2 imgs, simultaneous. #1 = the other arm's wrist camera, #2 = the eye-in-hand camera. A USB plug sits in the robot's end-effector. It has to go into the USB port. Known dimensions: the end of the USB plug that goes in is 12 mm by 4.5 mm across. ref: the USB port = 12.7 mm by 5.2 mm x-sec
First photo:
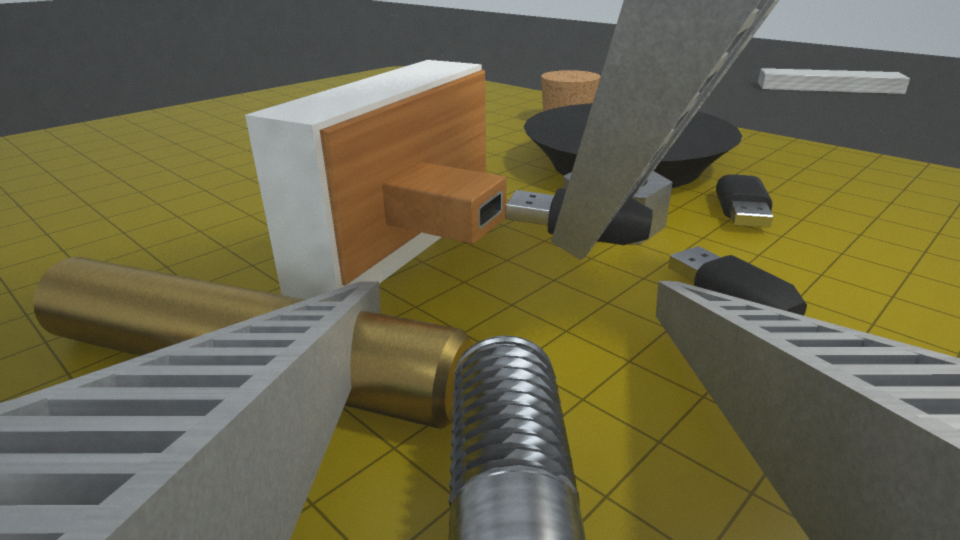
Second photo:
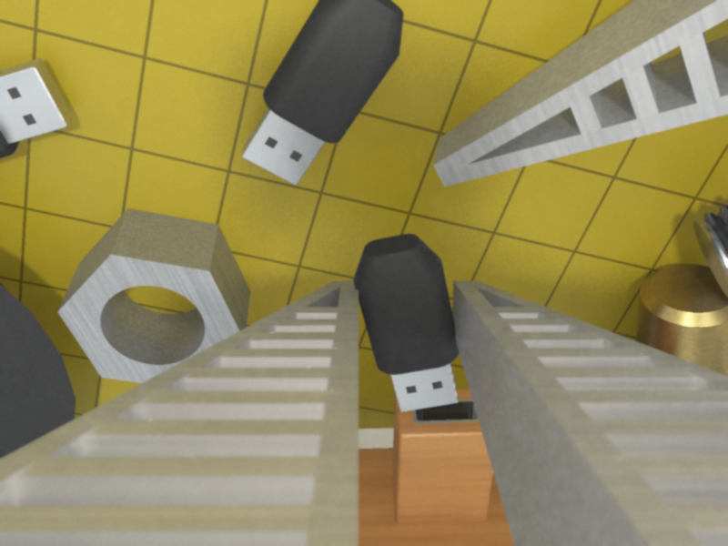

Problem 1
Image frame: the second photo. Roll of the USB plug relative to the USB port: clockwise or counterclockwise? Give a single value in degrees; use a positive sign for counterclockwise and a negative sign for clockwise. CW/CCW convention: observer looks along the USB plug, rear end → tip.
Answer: -2

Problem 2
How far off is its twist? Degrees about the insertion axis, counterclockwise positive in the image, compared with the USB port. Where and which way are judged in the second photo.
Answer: -2

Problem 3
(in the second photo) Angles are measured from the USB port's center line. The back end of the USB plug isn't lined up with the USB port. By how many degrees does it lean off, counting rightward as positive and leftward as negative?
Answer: -13°

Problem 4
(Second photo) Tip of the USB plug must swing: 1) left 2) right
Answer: 1

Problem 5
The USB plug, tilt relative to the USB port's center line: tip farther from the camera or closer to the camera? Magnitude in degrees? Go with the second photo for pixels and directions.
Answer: 1° closer

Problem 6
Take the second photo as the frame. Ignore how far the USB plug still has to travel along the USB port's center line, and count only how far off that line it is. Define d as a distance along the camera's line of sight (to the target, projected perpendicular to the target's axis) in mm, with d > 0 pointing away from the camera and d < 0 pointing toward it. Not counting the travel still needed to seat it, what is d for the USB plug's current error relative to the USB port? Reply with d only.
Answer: -1.5

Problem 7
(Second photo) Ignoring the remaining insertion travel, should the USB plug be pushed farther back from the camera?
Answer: Yes.

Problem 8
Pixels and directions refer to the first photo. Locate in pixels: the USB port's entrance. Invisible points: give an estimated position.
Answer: (490, 209)

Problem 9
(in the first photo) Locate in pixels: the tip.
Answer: (510, 204)

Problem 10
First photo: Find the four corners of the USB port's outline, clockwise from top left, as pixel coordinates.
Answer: (479, 208), (500, 192), (500, 210), (480, 226)

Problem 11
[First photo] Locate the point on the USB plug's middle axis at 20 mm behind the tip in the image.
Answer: (582, 214)

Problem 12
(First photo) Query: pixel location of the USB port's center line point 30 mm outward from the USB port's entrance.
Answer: (594, 229)

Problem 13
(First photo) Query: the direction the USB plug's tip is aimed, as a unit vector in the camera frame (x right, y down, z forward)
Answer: [-0.97, -0.16, 0.20]

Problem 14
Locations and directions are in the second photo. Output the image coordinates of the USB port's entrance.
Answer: (445, 411)

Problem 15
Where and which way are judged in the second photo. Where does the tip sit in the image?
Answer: (428, 400)

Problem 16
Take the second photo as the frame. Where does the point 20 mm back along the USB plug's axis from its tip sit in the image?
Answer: (410, 324)

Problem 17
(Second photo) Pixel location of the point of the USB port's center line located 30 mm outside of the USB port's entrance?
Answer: (456, 297)

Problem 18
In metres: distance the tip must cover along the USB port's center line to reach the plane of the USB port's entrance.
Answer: 0.0040 m

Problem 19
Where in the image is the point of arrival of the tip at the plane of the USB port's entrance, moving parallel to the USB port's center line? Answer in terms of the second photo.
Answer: (427, 414)

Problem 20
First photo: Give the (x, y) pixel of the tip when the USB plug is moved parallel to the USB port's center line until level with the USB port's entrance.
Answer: (497, 201)

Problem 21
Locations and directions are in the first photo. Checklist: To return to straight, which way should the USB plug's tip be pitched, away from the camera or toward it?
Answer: The tip should be pitched 13° away from the camera.

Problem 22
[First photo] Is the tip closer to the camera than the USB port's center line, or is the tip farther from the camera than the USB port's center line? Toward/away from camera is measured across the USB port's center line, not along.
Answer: farther

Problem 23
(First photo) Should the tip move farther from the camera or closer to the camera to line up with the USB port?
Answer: closer
